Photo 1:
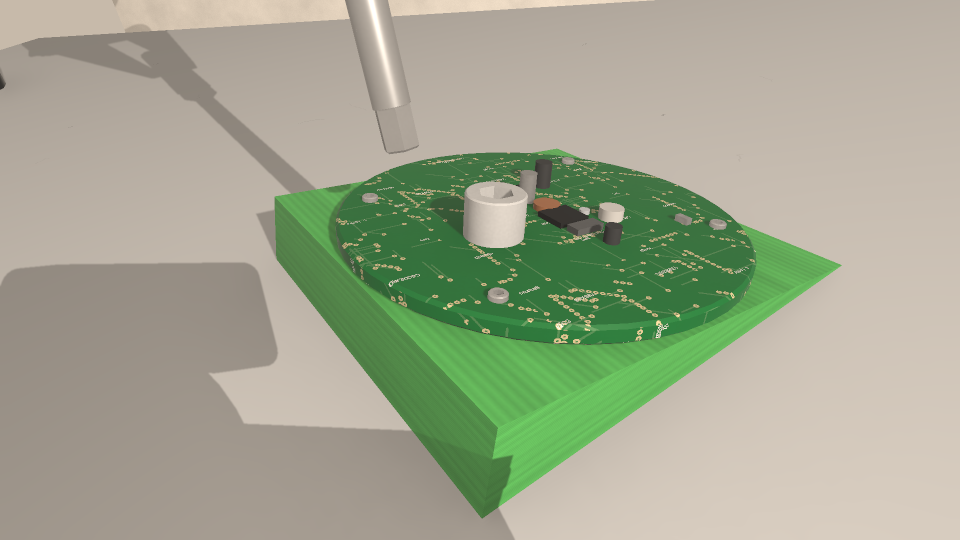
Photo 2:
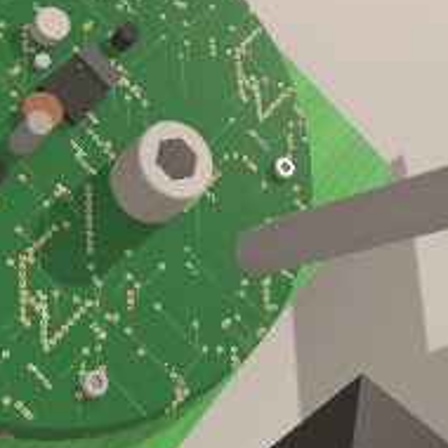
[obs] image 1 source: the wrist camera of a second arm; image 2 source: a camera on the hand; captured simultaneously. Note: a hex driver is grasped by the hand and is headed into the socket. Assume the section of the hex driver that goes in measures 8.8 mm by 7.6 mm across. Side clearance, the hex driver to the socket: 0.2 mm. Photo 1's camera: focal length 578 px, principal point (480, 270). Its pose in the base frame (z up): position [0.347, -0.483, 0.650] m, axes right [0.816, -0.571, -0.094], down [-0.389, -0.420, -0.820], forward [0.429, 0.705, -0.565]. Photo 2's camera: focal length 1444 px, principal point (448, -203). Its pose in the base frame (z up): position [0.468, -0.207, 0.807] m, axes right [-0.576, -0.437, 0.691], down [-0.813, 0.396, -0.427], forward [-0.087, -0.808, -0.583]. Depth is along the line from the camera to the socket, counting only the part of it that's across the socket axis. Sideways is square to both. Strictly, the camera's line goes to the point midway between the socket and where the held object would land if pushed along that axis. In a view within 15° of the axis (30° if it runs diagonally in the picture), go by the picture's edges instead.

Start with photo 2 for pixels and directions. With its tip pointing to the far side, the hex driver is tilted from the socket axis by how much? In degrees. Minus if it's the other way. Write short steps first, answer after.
Tip at (253, 251)
50 mm back along its center line: (406, 209)
If it were straight, that would be at (412, 130)
The difference has a component of 46.8 px to the near side
At about 4.82 px/mm, that's 46.8 / 4.82 = 9.7 mm
Its rear end leans asin(9.7 / 50) = 11° that way, so its tip points to the far side
Answer: 11

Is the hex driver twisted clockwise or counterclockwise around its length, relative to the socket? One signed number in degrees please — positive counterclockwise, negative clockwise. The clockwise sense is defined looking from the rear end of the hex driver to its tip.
12

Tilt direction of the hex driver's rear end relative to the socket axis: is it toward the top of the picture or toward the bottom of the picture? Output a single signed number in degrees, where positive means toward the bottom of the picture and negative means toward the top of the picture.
9
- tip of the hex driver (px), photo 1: (402, 149)
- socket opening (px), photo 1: (496, 192)
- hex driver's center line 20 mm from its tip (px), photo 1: (380, 59)
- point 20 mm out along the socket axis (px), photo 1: (502, 110)
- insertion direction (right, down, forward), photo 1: [-0.05, 0.88, 0.48]
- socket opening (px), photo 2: (176, 158)
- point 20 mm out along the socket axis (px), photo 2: (228, 112)
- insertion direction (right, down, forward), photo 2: [-0.58, 0.56, 0.59]
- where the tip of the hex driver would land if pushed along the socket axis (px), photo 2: (224, 274)
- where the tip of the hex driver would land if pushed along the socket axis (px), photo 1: (402, 193)

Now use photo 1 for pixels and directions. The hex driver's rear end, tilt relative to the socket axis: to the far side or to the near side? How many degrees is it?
6° to the far side

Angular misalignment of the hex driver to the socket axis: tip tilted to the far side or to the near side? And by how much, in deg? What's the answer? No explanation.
6° to the near side
